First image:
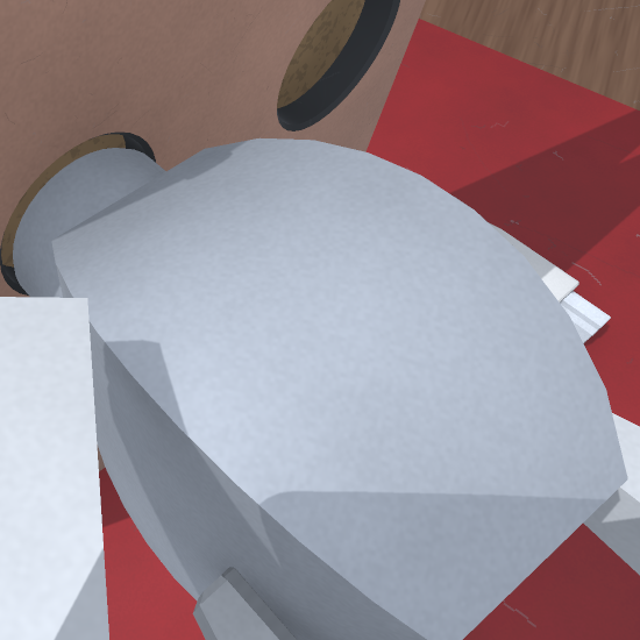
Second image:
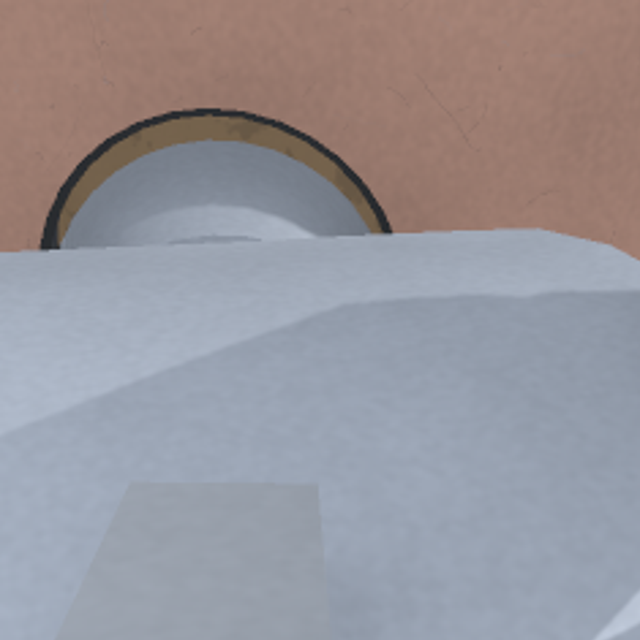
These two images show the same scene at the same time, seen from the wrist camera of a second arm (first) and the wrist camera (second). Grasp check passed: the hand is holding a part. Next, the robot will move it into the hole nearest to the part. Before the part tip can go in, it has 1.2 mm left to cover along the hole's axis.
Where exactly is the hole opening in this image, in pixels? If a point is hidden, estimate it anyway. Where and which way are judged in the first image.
(82, 220)
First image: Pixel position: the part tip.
(85, 224)
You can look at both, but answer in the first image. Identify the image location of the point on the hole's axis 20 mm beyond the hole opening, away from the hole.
(156, 291)
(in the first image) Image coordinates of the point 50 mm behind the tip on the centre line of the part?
(292, 427)
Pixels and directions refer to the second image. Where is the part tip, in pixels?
(223, 314)
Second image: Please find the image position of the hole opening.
(224, 308)
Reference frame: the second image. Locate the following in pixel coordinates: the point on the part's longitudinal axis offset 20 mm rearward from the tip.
(230, 442)
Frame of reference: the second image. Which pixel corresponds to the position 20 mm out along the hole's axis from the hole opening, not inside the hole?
(217, 442)
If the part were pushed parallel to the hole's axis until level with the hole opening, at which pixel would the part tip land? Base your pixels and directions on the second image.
(223, 307)
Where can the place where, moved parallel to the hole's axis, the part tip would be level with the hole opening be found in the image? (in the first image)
(81, 220)
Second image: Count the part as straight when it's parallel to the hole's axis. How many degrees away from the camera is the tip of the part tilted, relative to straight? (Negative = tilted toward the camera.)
3°
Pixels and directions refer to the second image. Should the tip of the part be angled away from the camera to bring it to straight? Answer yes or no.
no
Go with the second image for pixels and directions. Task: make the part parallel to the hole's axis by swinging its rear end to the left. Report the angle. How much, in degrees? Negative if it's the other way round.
3
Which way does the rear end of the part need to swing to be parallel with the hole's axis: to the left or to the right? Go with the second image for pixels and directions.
left
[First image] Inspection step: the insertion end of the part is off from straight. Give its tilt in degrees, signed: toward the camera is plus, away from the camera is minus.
-4°
